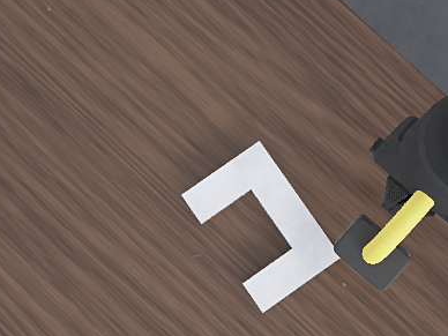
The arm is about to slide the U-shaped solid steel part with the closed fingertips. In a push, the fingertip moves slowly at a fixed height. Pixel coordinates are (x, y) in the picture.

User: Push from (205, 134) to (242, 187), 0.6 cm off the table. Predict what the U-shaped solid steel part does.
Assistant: It slides along with almost no turn.

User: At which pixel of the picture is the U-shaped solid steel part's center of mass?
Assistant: (267, 221)
